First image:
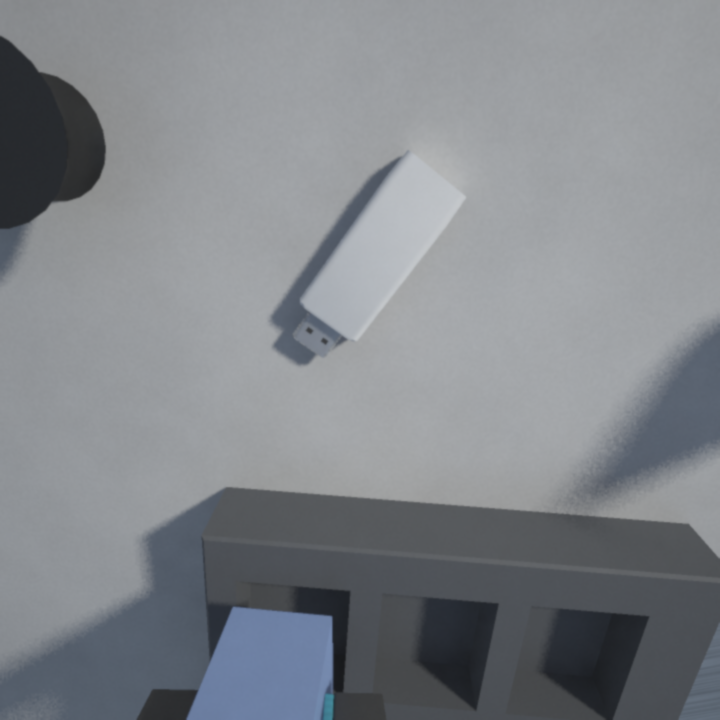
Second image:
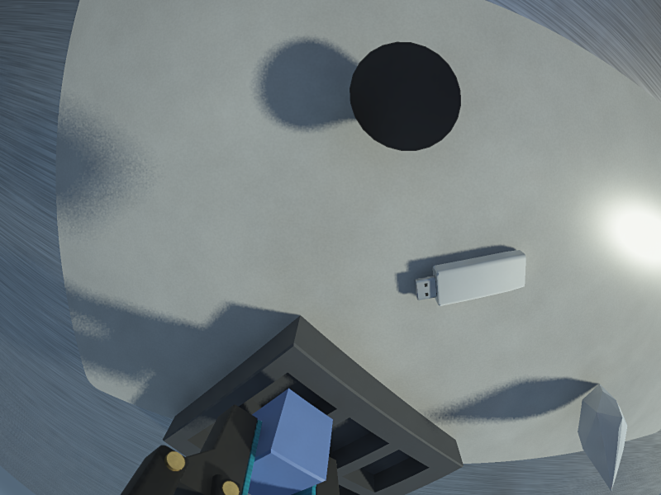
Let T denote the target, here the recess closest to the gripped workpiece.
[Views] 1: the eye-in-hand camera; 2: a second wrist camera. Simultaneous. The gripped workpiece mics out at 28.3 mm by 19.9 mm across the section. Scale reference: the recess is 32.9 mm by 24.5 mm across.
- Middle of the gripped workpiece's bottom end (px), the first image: (285, 660)
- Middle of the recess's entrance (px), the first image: (292, 643)
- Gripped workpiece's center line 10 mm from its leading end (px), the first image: (273, 707)
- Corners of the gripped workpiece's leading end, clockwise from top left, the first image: (237, 607), (329, 615), (329, 709), (246, 699)
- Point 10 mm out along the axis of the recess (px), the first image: (283, 685)
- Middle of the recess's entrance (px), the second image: (283, 410)
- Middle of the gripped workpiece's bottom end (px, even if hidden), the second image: (285, 420)
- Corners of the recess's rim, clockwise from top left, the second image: (233, 410), (287, 372), (337, 408), (279, 441)
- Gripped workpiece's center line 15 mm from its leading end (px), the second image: (276, 452)
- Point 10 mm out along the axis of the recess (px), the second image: (278, 430)
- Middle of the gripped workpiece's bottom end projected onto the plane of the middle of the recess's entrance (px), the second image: (288, 407)
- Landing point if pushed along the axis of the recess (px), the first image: (291, 632)
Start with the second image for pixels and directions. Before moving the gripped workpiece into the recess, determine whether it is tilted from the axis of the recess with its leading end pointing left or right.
Right
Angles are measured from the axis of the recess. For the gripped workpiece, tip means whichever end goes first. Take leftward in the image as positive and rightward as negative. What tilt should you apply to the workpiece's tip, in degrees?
3°
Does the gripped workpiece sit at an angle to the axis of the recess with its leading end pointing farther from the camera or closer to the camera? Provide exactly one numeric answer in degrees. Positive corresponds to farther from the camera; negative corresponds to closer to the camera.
1
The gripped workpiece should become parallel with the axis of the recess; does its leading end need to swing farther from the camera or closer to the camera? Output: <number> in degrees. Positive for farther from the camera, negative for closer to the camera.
-1
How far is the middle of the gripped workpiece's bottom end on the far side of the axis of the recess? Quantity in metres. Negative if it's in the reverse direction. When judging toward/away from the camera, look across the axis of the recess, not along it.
-0.003
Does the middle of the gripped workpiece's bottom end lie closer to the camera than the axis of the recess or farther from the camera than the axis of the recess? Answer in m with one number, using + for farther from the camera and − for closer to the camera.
-0.003
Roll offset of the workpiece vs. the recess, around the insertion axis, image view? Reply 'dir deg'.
ccw 2
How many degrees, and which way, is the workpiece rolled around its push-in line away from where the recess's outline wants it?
2° counterclockwise.
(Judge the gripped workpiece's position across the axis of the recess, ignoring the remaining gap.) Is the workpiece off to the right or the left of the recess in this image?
The right
